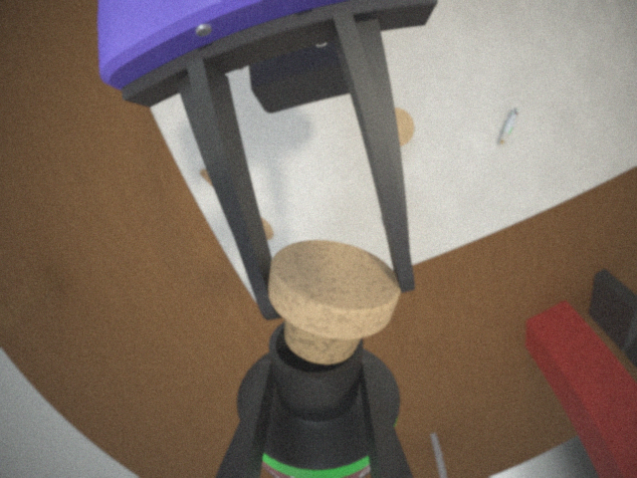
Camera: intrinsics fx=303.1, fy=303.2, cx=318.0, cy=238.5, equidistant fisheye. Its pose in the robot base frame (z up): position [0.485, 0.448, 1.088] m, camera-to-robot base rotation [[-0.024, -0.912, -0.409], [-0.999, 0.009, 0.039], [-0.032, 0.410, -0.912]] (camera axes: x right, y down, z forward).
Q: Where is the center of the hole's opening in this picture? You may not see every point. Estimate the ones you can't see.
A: (315, 341)
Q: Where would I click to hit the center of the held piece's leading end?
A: (320, 336)
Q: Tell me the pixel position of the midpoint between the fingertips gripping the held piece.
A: (339, 304)
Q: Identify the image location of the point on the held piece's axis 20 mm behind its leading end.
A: (331, 296)
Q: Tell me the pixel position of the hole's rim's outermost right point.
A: (355, 340)
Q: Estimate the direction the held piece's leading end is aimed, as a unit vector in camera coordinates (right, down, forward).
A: [-0.18, 0.89, 0.43]
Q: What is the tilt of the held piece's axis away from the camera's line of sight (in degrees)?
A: 47
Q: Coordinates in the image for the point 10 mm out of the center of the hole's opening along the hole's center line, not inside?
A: (314, 323)
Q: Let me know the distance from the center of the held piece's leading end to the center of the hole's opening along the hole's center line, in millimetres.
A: 3.7
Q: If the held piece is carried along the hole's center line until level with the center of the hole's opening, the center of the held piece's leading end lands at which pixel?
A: (321, 342)
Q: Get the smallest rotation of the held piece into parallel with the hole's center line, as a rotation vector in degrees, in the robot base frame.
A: [0, 0, 12]
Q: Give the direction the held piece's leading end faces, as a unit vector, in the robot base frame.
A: [-0.98, 0.20, -0.02]
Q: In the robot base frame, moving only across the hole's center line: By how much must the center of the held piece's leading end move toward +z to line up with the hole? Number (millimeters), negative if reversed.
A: -0.5
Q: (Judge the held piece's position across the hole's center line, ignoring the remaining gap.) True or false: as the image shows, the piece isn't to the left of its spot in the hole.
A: True
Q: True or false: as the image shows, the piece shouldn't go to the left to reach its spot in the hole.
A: False
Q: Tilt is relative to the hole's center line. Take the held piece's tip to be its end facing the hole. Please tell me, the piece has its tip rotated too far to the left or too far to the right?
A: Too far to the left.
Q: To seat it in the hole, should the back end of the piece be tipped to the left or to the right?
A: left
